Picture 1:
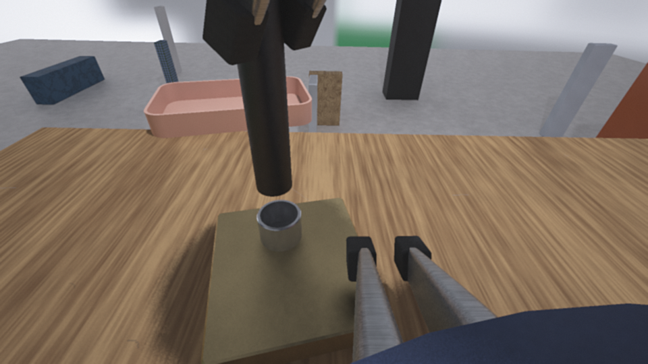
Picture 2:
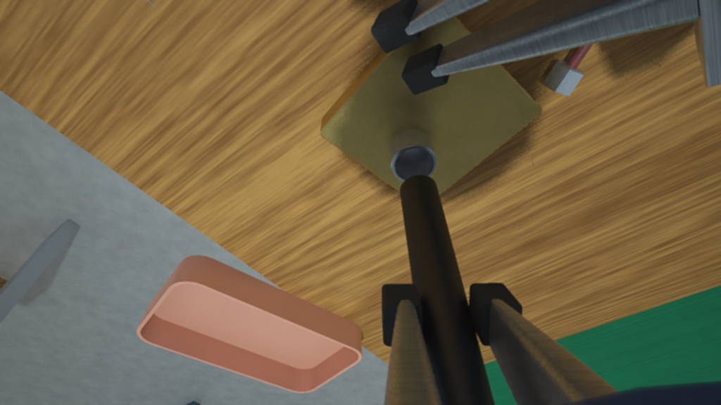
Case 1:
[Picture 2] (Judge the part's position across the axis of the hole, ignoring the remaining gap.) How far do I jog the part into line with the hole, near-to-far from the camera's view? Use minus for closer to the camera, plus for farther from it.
-1.1 mm
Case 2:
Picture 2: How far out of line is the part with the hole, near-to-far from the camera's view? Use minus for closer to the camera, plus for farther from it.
+1.1 mm
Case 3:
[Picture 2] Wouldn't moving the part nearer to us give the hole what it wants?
Yes
